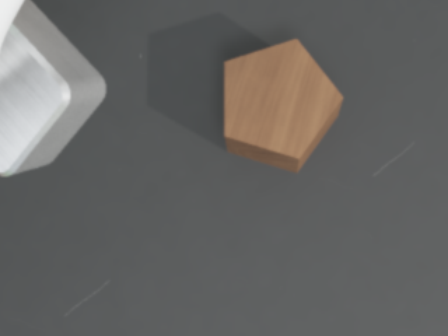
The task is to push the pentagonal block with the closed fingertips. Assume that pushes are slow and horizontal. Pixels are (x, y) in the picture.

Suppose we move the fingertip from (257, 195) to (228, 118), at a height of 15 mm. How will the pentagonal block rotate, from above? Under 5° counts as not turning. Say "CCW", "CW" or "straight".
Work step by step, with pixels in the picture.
In the picture, it goes mostly up.
The center of mass is at (277, 107).
The push's line passes left of the center of mass.
Pushing up, left of the center of mass, turns it clockwise.
Answer: CW
